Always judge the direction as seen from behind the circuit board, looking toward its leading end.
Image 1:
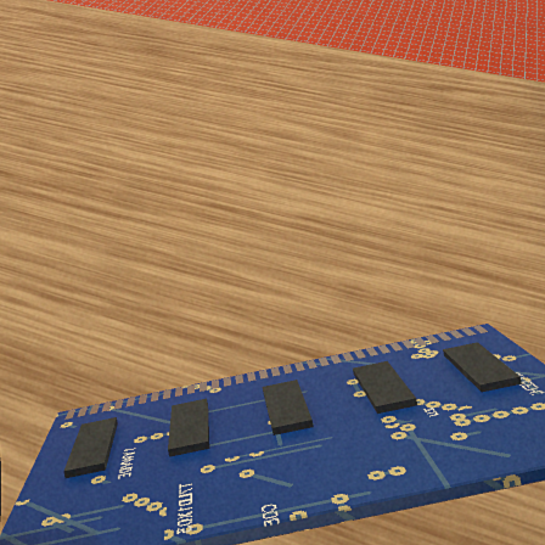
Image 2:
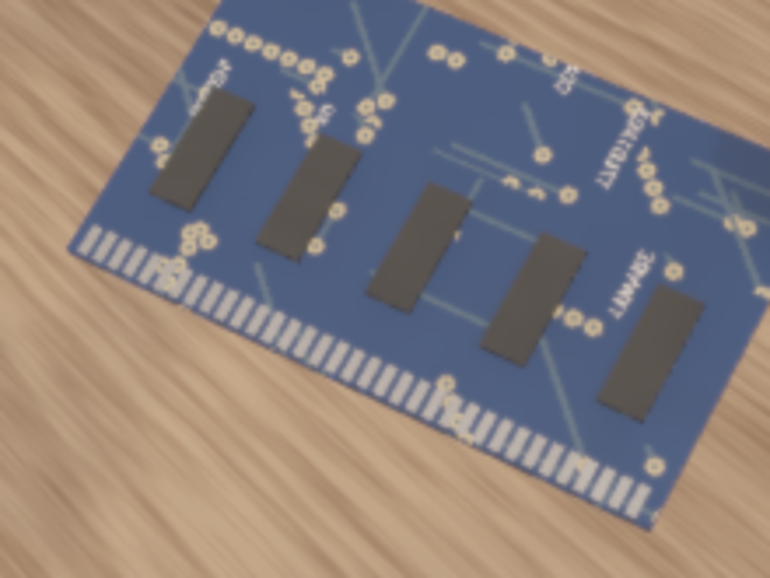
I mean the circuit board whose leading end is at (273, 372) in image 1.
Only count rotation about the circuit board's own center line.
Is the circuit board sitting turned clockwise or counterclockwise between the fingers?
Counterclockwise
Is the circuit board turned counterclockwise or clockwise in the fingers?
Counterclockwise
